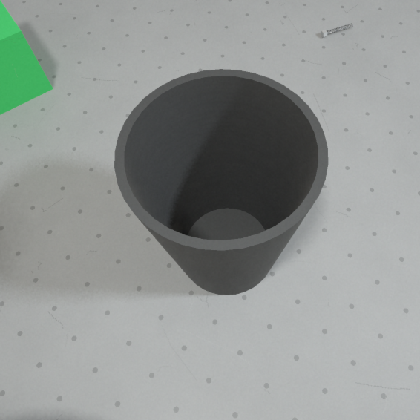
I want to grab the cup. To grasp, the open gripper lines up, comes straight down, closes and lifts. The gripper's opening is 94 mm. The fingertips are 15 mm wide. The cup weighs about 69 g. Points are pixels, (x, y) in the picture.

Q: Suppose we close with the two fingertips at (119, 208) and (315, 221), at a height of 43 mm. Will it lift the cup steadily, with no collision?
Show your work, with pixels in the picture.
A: Way in: clear.
The fingers overlap it by 56 mm from their tips.
Width at the pads: 73 mm
Once gripped, the pads press on it head-on.
Weight: about 69 g
Center of mass: (225, 212), 1 mm horizontally from the middle of where it's gripped
The pads can hold that.
Answer: Yes.
